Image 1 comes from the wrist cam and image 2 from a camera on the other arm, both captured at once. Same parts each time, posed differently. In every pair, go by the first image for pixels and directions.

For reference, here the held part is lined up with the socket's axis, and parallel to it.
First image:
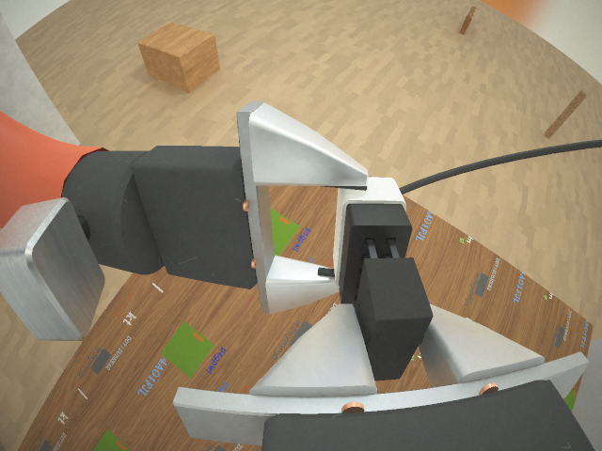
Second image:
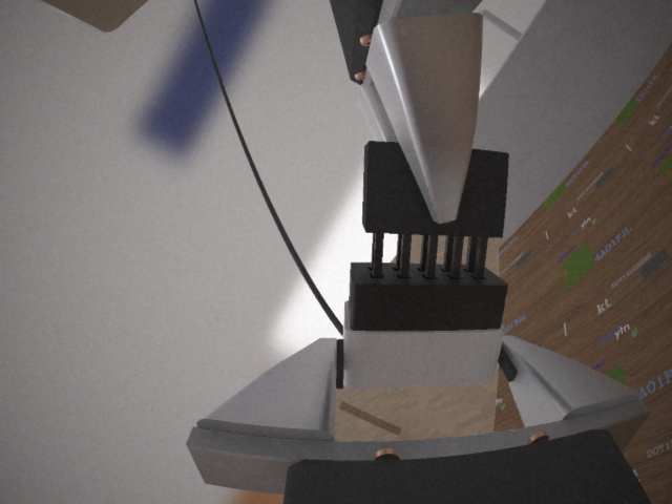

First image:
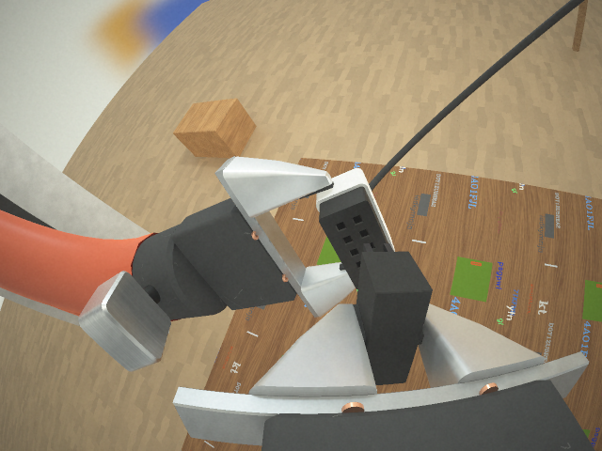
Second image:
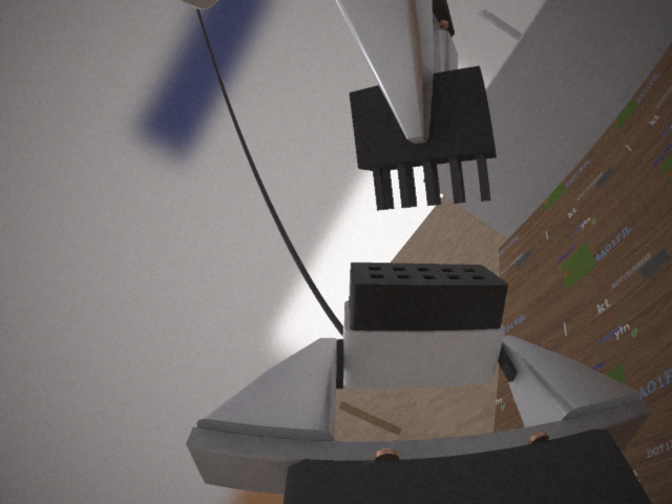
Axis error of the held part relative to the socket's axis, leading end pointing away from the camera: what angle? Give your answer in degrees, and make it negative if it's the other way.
9

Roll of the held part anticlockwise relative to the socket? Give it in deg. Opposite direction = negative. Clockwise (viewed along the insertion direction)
-27

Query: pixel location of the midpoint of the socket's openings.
(362, 249)

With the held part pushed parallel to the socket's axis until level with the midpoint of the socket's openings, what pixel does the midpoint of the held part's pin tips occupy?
(366, 250)

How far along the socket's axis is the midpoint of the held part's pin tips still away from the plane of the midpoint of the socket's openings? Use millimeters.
21.0 mm

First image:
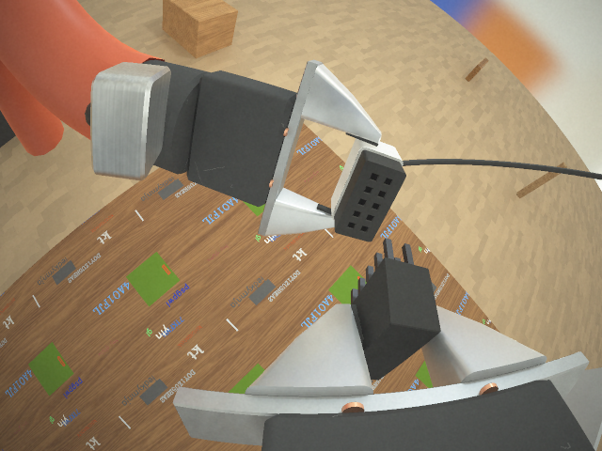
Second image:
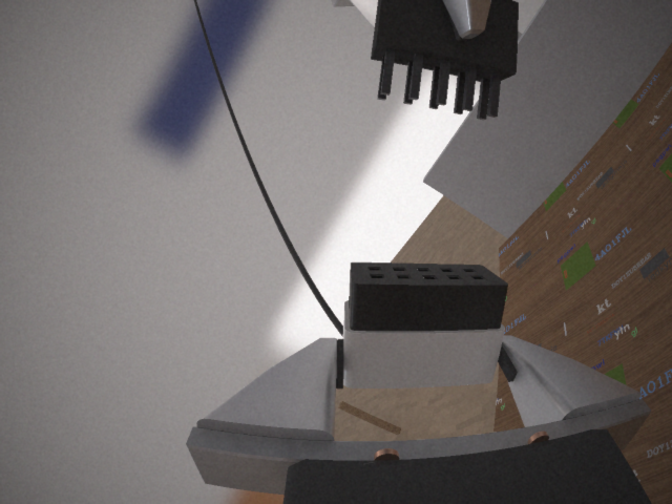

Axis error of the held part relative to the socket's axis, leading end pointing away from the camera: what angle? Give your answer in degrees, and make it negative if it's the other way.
-4

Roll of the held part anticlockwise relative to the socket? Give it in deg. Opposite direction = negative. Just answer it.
1

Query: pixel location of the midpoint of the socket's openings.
(369, 204)

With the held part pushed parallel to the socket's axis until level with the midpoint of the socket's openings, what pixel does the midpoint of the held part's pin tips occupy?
(365, 203)

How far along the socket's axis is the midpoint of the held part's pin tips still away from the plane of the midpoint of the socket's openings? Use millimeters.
50.6 mm

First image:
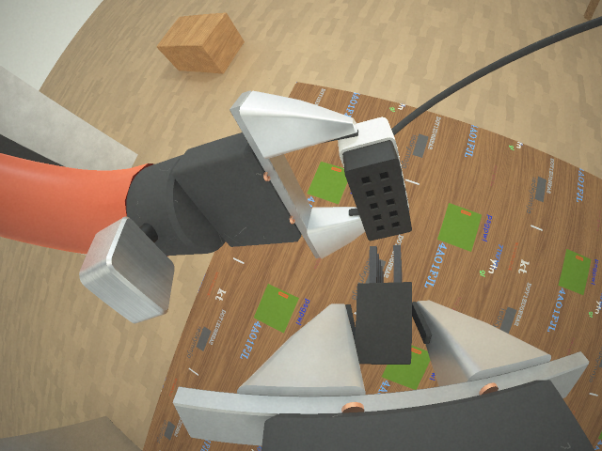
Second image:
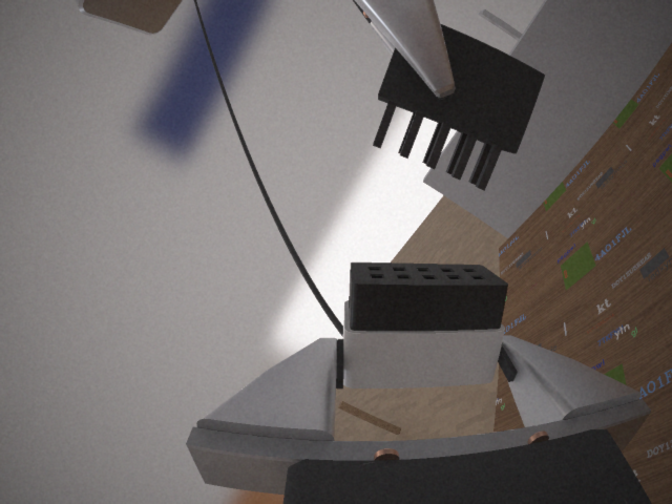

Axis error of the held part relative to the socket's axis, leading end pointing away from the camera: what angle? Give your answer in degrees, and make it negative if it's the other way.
-18

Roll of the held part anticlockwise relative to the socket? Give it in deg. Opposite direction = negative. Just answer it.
-4

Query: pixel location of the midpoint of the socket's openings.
(382, 204)

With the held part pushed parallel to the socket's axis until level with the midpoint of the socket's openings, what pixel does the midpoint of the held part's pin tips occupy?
(377, 201)

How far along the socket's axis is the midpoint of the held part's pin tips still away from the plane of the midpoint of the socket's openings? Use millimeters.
32.8 mm

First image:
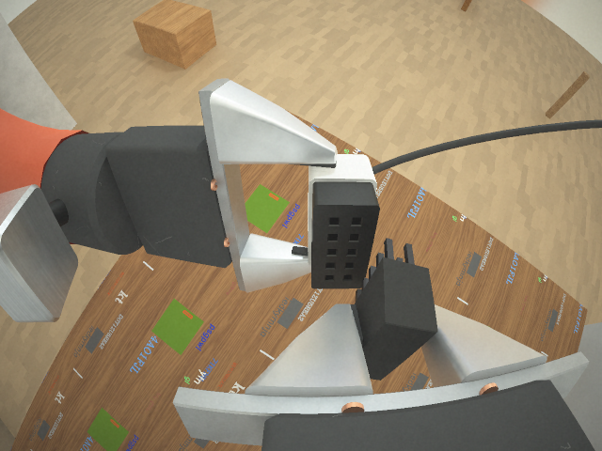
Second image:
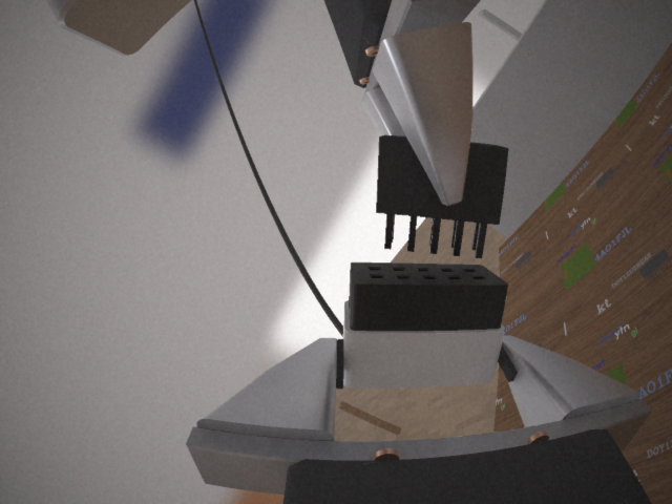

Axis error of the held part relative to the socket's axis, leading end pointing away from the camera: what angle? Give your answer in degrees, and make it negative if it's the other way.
2

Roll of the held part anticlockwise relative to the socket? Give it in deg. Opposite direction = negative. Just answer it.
-12

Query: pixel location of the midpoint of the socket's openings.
(342, 252)

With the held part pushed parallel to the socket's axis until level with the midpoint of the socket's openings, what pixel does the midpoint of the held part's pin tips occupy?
(379, 262)

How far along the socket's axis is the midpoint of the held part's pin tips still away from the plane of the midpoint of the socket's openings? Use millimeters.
4.3 mm
